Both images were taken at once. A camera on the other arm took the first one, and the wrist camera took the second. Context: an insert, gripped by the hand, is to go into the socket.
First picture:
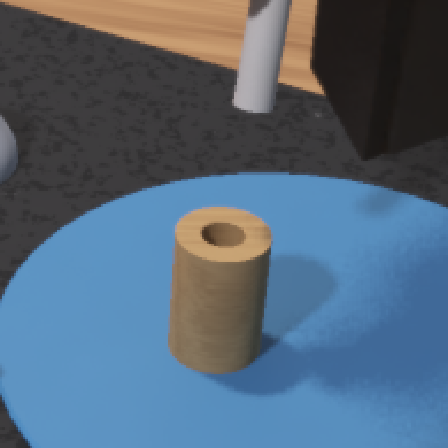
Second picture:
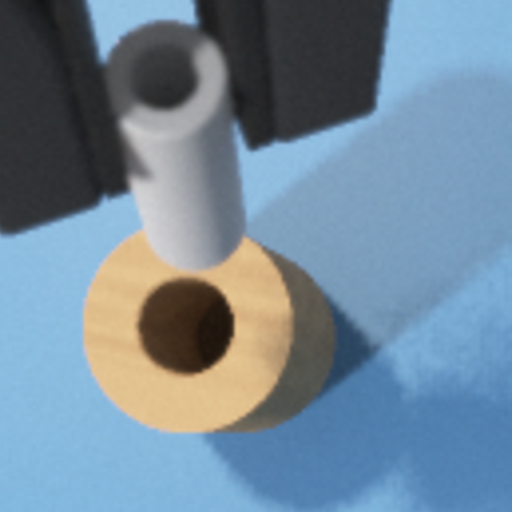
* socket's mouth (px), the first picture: (223, 233)
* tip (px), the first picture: (253, 106)
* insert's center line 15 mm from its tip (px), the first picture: (265, 31)
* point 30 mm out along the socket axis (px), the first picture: (235, 102)
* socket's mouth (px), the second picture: (186, 325)
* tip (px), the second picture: (195, 222)
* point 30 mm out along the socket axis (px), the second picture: (101, 304)
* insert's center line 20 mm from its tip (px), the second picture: (177, 137)
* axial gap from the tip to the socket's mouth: 25 mm
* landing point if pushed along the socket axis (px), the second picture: (252, 251)
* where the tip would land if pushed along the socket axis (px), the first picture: (242, 212)

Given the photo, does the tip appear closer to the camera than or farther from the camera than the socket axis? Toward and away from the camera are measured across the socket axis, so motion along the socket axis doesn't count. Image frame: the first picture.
farther

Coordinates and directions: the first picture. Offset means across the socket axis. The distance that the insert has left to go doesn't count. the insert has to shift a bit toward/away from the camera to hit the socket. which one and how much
toward, 8 mm

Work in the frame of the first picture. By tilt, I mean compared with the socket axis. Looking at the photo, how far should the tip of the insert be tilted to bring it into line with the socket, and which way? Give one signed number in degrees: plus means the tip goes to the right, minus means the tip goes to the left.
4°

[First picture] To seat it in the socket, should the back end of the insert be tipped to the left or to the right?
left

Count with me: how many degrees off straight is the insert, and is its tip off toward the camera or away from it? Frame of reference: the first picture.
13 degrees, toward the camera.

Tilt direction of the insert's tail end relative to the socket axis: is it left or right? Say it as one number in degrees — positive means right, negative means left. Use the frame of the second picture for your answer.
+8

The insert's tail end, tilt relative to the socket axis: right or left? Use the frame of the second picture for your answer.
right
